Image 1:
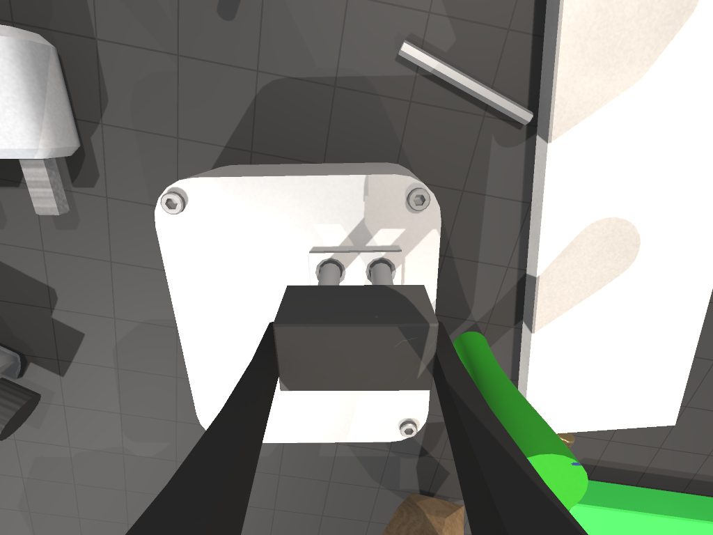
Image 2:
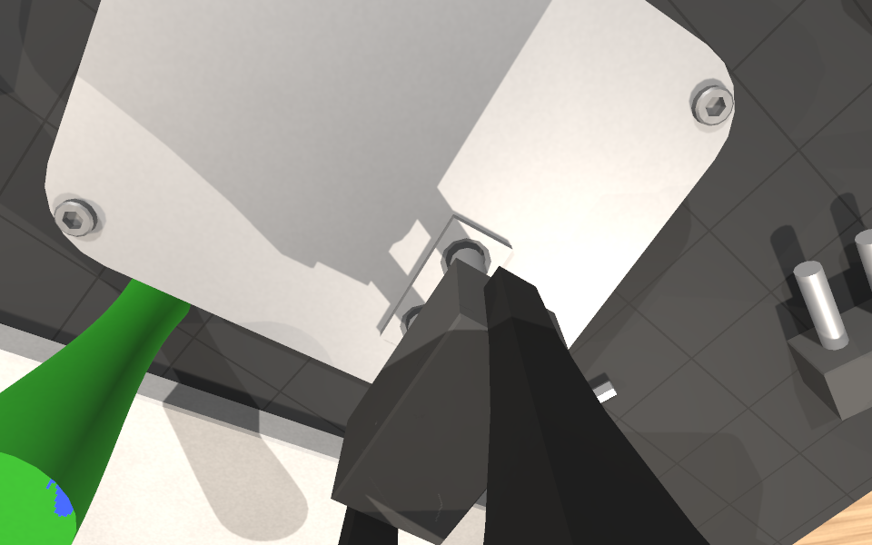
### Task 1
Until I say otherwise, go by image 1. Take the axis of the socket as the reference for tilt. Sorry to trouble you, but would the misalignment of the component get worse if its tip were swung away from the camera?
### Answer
No
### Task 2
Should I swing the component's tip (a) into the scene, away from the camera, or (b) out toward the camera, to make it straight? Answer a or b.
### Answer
a
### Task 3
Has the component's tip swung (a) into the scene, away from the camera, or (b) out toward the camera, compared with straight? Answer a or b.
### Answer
b
